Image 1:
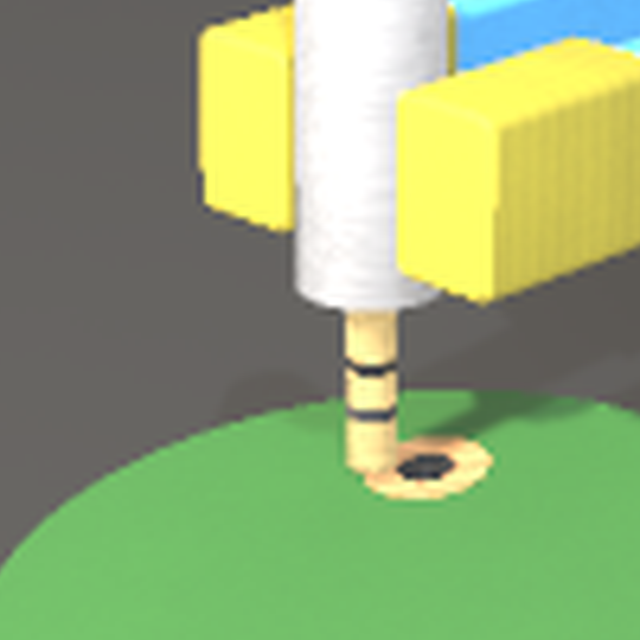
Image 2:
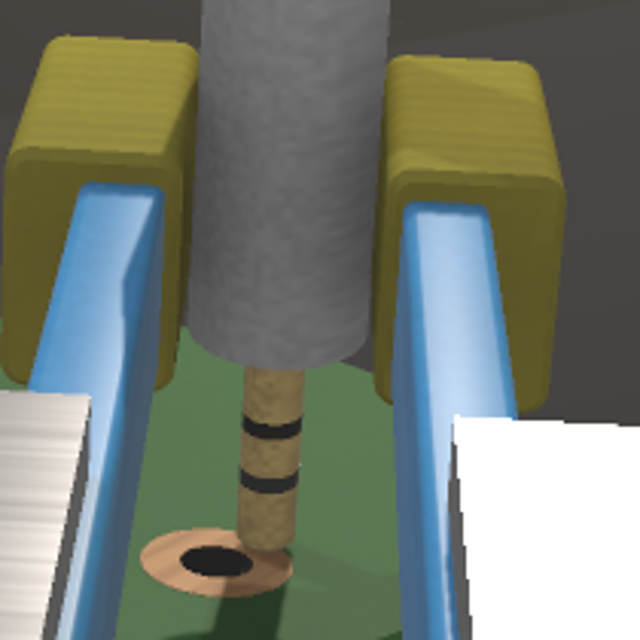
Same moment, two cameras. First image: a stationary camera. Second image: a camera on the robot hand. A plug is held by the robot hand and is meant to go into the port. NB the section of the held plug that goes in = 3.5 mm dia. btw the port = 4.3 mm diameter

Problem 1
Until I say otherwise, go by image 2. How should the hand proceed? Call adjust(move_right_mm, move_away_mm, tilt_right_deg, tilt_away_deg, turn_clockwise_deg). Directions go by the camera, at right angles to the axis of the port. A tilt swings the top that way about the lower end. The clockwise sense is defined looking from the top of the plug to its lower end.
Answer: adjust(-2.7, -2.7, 1, 8, 0)
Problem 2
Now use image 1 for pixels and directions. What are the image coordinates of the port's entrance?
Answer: (426, 467)
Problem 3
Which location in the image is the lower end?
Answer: (372, 468)
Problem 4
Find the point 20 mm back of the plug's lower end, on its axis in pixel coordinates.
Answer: (371, 201)
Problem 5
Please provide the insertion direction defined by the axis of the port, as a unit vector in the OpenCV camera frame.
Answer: [0.13, 0.87, 0.47]
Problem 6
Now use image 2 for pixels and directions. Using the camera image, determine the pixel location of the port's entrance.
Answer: (216, 562)
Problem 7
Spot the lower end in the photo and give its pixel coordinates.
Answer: (264, 541)
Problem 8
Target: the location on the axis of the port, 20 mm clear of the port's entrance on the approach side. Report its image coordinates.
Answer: (243, 230)
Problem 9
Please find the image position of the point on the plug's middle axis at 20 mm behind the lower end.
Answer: (282, 231)
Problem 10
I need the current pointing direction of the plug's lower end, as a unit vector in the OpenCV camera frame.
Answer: [-0.06, 0.96, 0.28]
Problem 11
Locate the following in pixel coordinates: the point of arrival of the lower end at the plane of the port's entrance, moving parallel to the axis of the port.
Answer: (264, 546)
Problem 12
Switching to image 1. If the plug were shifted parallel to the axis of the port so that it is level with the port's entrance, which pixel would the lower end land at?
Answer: (373, 472)
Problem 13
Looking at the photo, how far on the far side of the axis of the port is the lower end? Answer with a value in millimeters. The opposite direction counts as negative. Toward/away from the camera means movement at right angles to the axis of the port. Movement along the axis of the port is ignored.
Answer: +0.3
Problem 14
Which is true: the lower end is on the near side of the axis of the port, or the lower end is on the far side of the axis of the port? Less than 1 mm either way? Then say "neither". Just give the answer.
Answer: neither
